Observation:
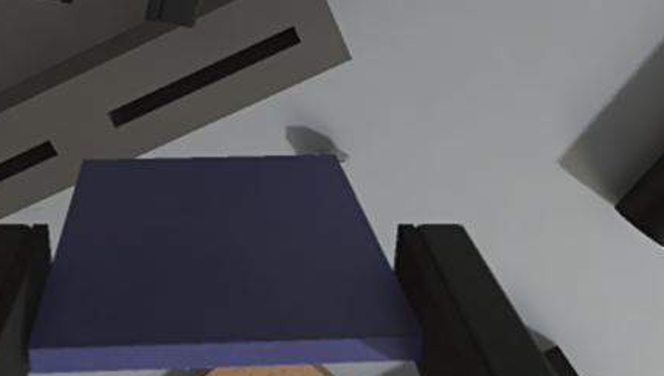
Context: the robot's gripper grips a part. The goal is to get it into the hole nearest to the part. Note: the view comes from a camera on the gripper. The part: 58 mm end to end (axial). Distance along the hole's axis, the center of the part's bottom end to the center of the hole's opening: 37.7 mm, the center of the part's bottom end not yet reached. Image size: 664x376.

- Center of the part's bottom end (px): (210, 165)
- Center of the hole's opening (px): (202, 78)
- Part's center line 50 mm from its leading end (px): (224, 316)
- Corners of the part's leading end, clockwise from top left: (83, 159), (335, 153), (334, 172), (84, 178)
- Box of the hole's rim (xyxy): [106, 25, 301, 128]
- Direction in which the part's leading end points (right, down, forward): [-0.05, -0.34, 0.94]
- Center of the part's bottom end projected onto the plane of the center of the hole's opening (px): (208, 102)
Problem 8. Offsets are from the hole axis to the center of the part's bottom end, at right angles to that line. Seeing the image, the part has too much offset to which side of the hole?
The right
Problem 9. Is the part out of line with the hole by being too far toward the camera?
No
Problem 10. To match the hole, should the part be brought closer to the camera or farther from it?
Closer
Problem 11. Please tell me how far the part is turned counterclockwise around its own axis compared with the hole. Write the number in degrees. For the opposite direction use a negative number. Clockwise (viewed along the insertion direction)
-25.8
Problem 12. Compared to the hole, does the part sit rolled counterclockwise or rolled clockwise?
Clockwise
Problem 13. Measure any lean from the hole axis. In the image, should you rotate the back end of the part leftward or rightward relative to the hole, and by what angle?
Leftward, 1.8°
